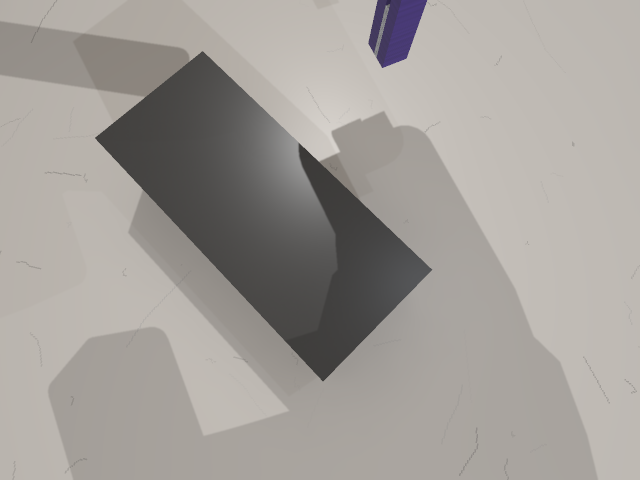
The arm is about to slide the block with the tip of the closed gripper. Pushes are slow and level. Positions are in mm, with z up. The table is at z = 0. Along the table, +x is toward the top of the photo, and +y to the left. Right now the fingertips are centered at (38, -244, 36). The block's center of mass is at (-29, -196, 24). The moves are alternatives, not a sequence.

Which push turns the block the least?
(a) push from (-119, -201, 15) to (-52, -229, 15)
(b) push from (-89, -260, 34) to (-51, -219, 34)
(b)
